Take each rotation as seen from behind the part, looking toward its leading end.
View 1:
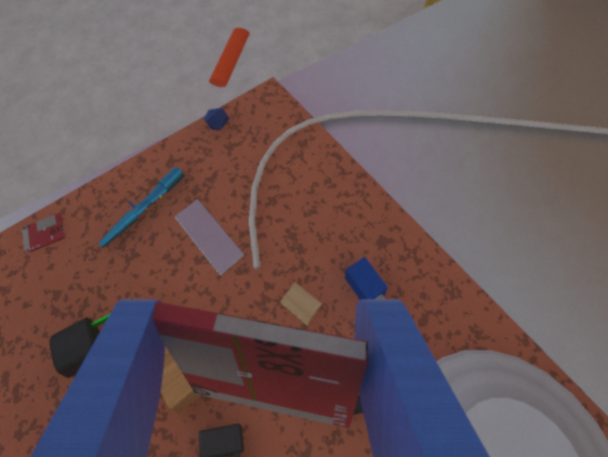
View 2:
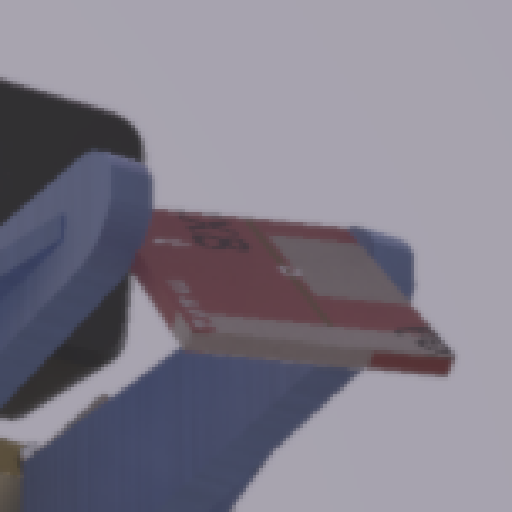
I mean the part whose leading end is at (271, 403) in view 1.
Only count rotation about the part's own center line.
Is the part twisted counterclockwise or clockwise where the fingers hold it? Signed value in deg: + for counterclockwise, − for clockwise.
-11

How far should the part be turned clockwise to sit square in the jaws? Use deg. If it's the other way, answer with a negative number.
-11
